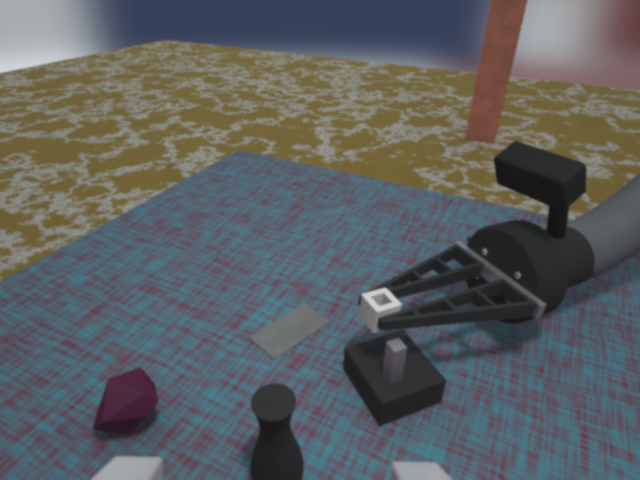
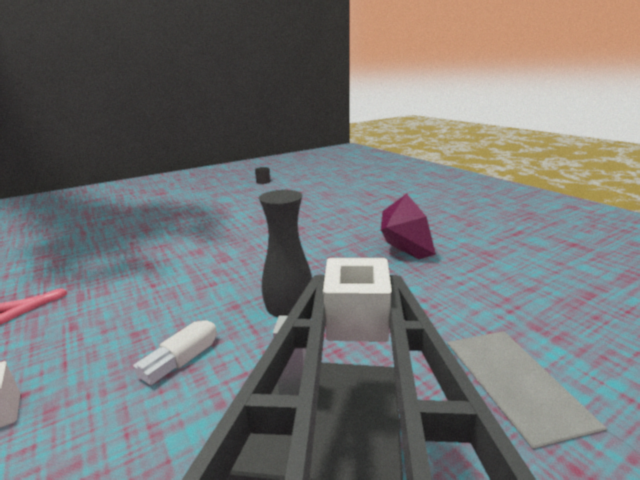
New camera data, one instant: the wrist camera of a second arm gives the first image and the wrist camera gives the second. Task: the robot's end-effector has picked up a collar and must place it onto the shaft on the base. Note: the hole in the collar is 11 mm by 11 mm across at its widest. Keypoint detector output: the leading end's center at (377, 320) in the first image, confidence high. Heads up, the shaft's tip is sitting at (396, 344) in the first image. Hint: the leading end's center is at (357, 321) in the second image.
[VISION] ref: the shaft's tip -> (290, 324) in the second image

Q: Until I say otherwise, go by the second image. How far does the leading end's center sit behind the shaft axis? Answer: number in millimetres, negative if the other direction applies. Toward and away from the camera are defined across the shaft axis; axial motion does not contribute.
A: -2
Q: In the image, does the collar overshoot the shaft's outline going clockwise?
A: No.
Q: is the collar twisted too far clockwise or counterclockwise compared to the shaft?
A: counterclockwise
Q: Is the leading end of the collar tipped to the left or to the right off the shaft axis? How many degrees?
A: Right, 1°
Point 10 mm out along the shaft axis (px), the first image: (398, 333)
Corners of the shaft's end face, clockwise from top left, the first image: (386, 341), (399, 337), (407, 347), (394, 352)
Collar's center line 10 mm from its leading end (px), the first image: (379, 309)
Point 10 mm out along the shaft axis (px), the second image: (288, 300)
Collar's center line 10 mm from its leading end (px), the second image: (357, 297)
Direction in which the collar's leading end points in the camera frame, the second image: [0.05, 0.89, 0.46]
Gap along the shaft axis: 2 mm
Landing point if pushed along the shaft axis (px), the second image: (357, 326)
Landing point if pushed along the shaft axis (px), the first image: (377, 322)
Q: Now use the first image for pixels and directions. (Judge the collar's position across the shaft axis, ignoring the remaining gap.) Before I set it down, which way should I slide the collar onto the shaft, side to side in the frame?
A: Right
